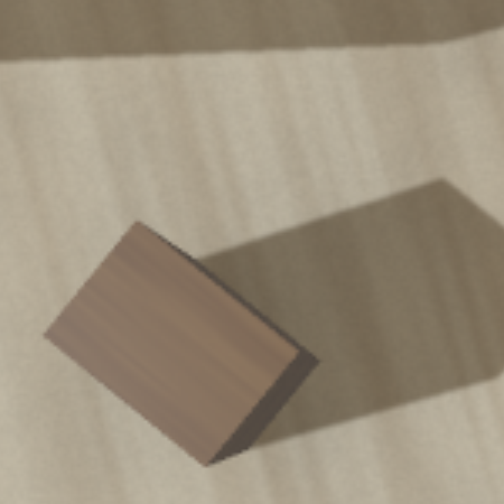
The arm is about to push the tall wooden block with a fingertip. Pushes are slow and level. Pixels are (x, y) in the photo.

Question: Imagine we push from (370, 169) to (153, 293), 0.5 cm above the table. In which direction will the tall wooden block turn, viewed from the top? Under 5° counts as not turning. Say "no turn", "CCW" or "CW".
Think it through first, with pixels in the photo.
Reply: In the photo, it goes mostly left.
The center of mass is at (199, 349). Projected to the push's height, it's at (219, 354).
The push's line passes above the center of mass.
Pushing left, above the center of mass, turns it counterclockwise.
Answer: CCW
